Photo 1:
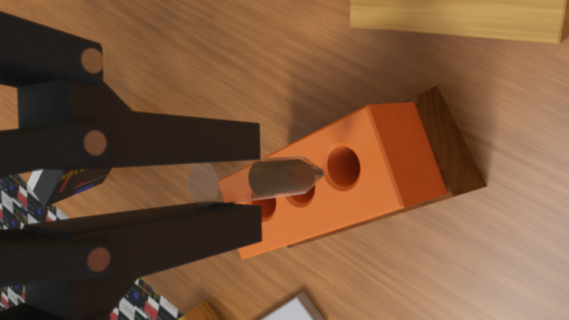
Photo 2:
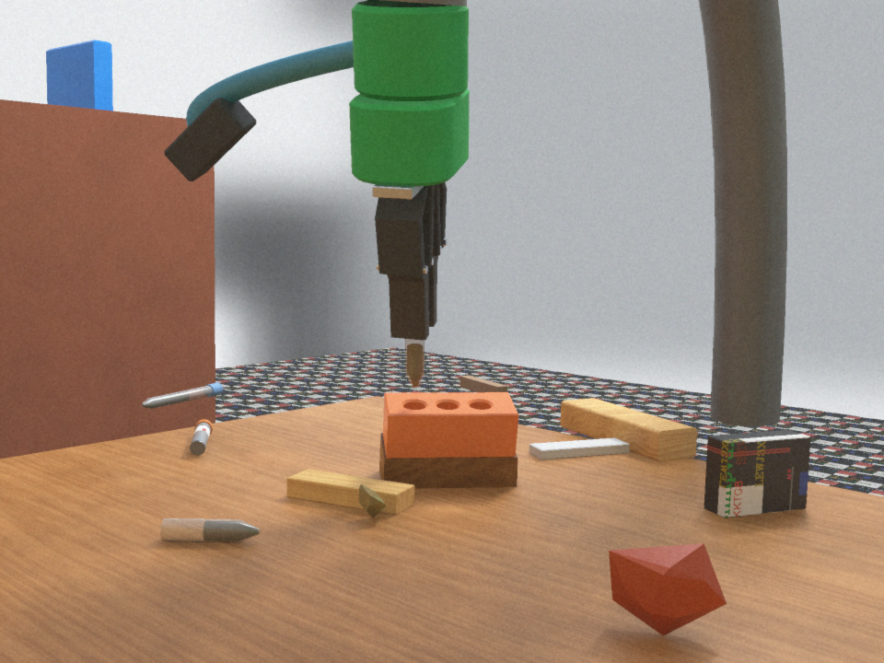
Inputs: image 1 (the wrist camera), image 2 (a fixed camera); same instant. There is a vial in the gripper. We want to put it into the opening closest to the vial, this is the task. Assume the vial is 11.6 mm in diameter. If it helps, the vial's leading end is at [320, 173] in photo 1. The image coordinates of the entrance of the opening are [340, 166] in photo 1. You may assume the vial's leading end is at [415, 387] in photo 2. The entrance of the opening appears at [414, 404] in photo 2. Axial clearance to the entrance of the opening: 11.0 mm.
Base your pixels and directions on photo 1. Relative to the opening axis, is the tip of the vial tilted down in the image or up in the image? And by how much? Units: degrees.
down, 3°
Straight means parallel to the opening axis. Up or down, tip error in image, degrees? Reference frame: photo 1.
Down 3°
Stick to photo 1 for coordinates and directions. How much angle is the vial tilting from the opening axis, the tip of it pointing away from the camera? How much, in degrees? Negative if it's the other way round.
3
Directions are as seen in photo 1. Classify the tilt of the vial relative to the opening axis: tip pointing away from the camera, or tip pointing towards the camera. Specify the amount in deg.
away, 3°
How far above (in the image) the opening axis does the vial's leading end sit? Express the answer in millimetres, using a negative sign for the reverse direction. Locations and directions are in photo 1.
-0.8
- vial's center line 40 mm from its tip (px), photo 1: [229, 181]
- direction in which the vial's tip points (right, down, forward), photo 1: [0.66, -0.04, 0.75]
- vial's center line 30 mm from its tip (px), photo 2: [414, 343]
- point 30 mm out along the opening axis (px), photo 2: [416, 359]
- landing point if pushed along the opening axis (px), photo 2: [414, 403]
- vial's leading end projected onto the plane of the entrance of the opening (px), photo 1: [341, 169]
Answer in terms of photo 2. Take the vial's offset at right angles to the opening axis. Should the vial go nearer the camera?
Yes
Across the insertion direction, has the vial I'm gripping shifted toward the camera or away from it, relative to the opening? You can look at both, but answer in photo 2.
It has shifted away from the camera.
